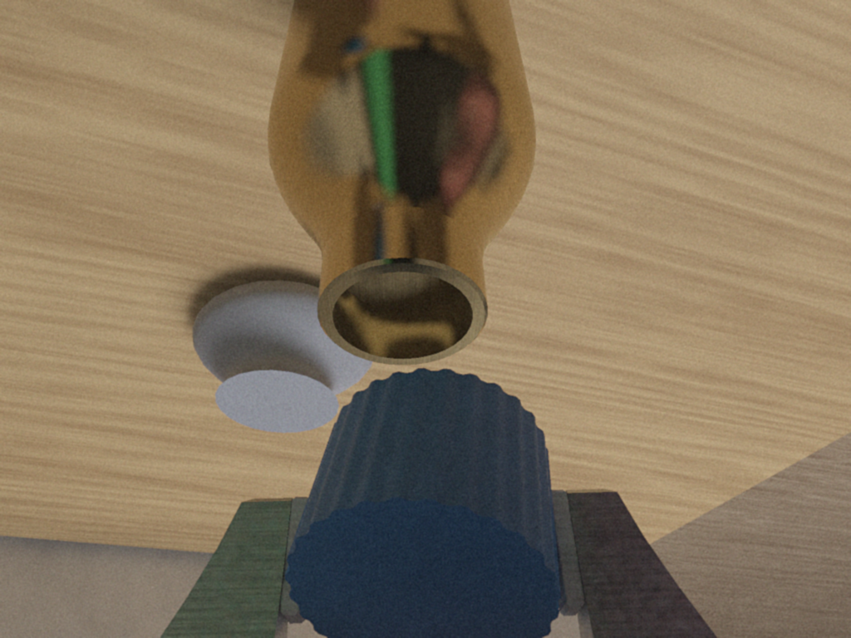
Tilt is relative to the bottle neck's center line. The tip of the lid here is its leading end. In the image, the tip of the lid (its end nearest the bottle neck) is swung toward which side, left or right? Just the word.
right
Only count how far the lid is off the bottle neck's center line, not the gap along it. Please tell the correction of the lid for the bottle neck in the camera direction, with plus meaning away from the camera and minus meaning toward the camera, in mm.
-5.3 mm
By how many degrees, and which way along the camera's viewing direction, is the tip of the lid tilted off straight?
21° away from the camera
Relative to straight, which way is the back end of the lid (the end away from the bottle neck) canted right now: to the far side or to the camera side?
Camera side
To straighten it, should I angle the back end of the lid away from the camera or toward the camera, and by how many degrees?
Away from the camera, 21 degrees
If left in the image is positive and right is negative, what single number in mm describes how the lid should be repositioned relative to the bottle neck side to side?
+5.2 mm
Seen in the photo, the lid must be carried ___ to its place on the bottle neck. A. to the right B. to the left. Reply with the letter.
B
